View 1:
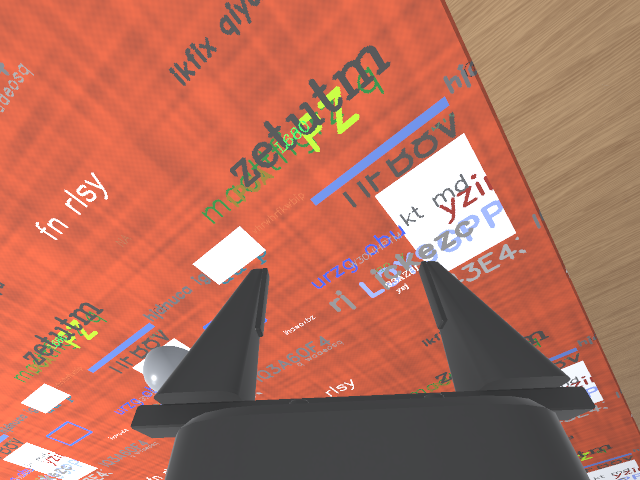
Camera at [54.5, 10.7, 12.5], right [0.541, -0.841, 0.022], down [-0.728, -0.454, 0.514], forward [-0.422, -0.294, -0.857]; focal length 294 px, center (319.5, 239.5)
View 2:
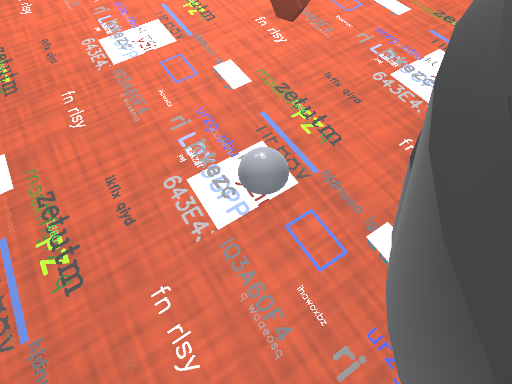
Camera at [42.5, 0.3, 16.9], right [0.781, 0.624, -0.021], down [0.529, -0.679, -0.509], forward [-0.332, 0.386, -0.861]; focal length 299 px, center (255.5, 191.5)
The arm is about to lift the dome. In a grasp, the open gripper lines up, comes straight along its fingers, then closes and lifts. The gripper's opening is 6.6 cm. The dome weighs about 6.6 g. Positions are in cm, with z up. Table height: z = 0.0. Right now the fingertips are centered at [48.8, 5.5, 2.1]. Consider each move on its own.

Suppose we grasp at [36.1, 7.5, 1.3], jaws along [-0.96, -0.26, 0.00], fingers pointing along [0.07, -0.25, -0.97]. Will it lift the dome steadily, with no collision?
No

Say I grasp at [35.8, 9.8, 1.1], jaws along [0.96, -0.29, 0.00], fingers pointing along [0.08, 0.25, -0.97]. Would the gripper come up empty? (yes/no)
yes

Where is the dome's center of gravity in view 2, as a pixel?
[263, 167]
